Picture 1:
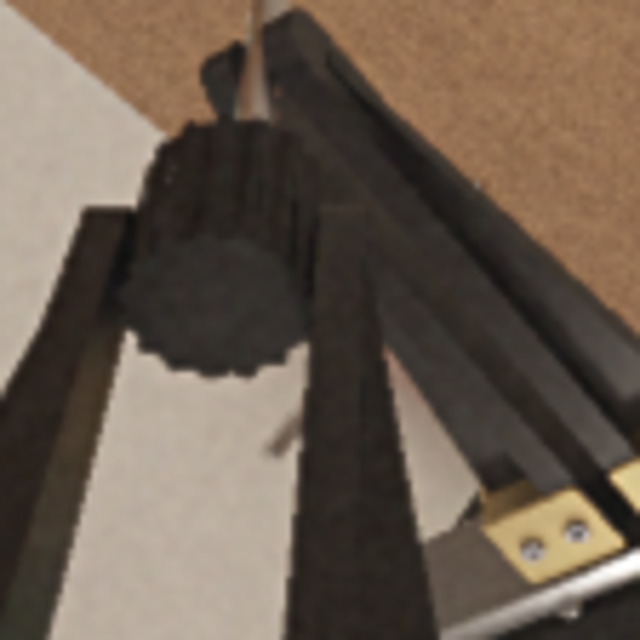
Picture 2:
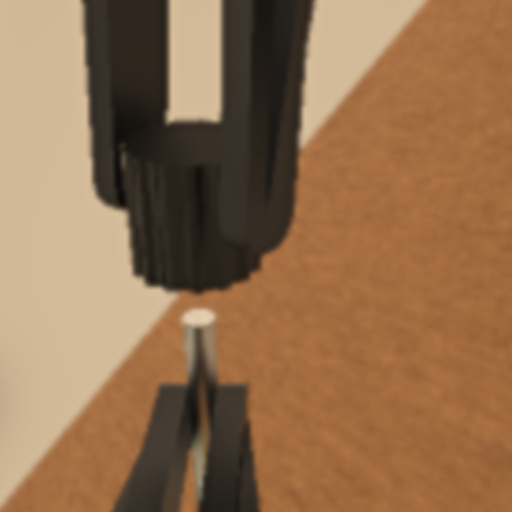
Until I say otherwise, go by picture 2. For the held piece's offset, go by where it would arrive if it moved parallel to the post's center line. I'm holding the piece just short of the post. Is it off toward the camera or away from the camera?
It's off away from the camera.
